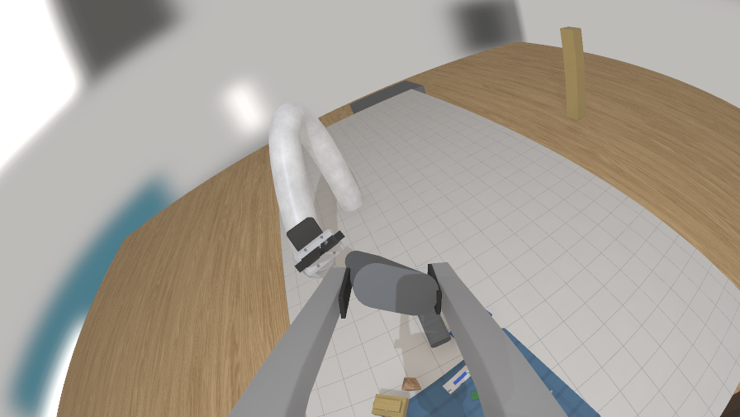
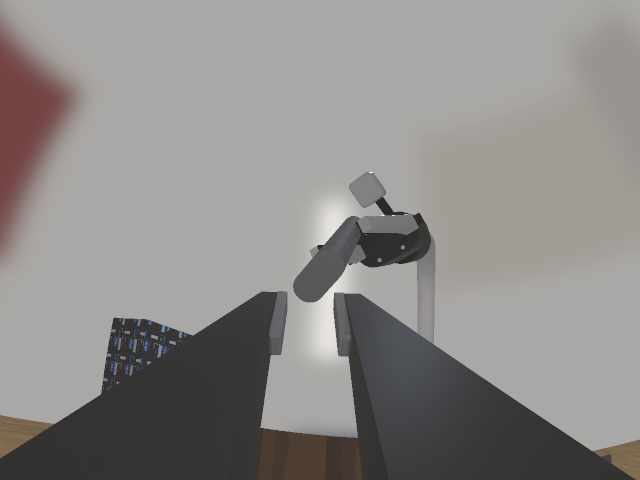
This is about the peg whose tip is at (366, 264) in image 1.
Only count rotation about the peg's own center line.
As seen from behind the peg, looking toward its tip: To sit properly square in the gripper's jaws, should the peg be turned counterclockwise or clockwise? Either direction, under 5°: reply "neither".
counterclockwise
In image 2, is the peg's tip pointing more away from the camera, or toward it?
toward
